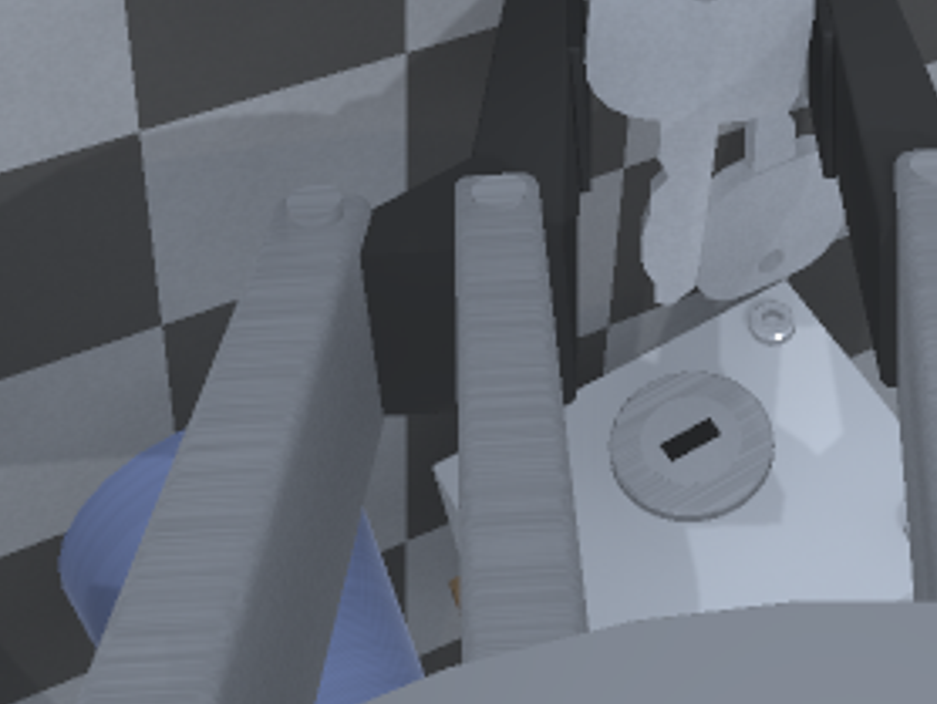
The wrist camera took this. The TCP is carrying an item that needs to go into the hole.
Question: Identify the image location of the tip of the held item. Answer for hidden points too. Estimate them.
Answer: [663, 296]

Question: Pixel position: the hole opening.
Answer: [690, 439]

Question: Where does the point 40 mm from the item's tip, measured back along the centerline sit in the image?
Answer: [699, 19]

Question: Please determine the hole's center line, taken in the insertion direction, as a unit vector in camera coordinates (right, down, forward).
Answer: [0.10, 0.72, 0.69]

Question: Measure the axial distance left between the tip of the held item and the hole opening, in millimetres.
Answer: 30.1 mm

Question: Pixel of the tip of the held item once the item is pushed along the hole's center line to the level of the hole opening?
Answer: [683, 443]

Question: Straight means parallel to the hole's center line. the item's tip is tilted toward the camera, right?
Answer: yes

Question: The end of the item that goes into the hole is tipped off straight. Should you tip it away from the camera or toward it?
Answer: away

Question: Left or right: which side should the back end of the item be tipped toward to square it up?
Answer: Left

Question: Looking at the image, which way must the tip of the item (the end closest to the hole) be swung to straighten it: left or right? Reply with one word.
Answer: right

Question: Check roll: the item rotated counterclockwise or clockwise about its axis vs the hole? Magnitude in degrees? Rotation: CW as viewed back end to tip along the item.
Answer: Clockwise, 28 degrees

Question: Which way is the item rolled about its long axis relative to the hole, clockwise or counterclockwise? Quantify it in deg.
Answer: Clockwise, 28 degrees
